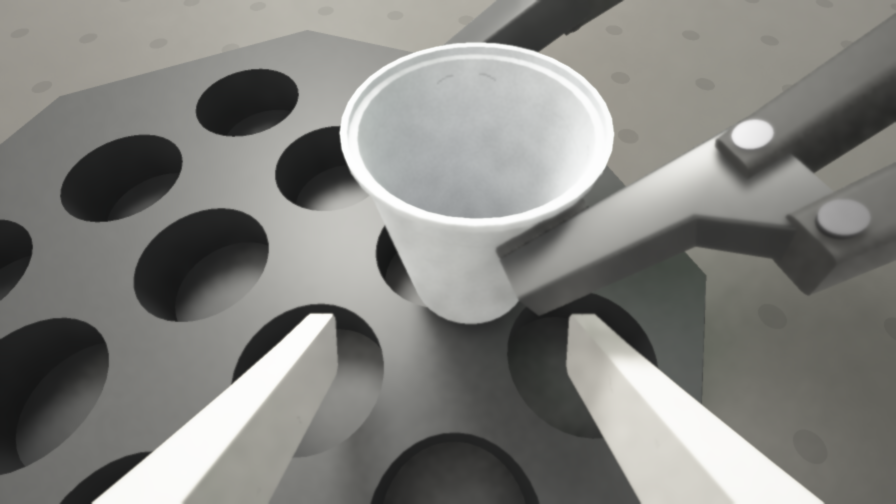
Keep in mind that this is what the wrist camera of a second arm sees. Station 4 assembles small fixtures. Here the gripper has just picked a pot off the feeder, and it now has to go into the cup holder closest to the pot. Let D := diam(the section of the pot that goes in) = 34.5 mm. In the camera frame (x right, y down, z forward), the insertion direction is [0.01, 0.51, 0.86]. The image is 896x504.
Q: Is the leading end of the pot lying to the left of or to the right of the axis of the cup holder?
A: right
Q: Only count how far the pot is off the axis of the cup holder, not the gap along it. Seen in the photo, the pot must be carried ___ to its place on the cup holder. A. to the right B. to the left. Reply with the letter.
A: B
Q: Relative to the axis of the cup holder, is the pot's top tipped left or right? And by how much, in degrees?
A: 1 deg left
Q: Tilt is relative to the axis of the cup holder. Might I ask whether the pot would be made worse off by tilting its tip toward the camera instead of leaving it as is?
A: Yes
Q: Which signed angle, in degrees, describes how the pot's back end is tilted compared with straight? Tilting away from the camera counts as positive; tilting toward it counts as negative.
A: +3°
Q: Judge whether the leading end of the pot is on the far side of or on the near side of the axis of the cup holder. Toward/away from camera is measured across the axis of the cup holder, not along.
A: near side
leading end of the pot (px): [469, 270]
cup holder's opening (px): [439, 248]
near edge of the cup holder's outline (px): [437, 307]
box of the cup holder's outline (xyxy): [375, 197, 503, 307]
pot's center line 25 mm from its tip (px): [471, 220]
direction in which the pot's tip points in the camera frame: [0.03, 0.55, 0.84]
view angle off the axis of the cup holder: 31 deg
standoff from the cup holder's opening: 4.4 mm
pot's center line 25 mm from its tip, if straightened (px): [473, 224]
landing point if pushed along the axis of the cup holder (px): [469, 277]
